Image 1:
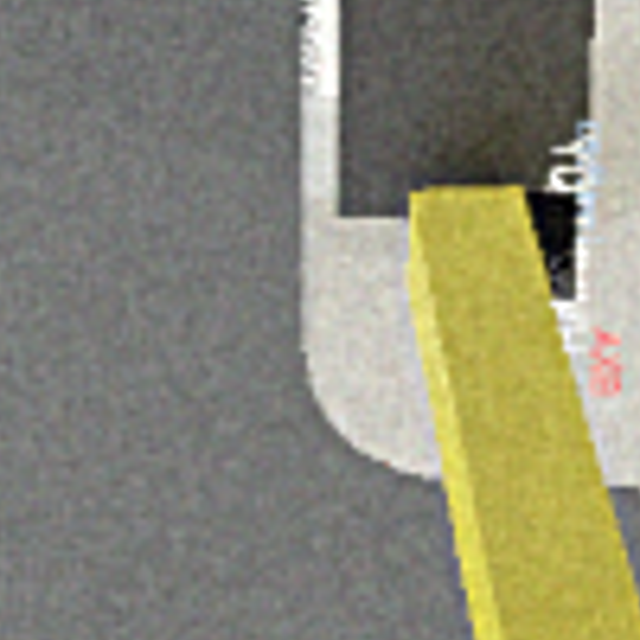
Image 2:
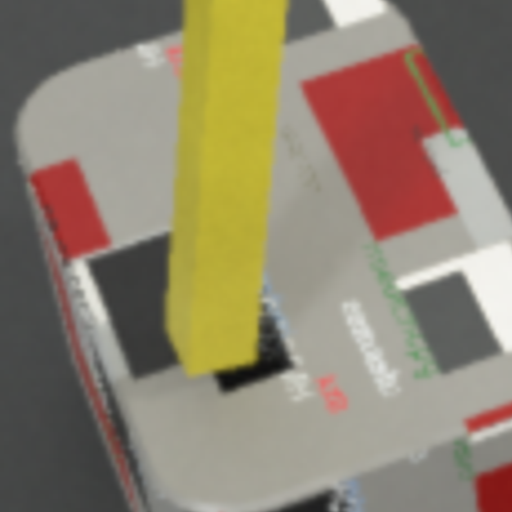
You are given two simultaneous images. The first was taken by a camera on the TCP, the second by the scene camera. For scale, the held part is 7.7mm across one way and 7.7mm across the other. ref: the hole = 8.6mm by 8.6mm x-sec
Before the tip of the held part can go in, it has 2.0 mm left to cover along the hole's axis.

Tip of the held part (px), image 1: (463, 238)
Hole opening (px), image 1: (515, 245)
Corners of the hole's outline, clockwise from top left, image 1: (455, 187), (579, 192), (575, 301), (453, 296)
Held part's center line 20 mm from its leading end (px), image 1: (499, 387)
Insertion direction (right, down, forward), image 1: [0.02, -0.37, 0.93]
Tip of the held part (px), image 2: (210, 343)
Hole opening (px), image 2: (247, 353)
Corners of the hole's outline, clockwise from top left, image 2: (197, 338), (271, 312), (296, 368), (222, 395)
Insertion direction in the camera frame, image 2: [0.02, 0.69, 0.72]
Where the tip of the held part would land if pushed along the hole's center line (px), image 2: (212, 355)
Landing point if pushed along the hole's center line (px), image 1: (466, 225)

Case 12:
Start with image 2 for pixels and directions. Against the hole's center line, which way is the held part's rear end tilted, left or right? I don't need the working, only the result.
Right

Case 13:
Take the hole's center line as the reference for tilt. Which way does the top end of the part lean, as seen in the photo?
Right

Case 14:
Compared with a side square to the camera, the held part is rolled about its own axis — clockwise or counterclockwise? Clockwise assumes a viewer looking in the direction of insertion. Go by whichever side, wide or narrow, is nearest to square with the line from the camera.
Counterclockwise

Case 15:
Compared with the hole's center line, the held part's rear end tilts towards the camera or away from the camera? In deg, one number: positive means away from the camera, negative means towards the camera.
2.1

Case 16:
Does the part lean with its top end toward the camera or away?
away
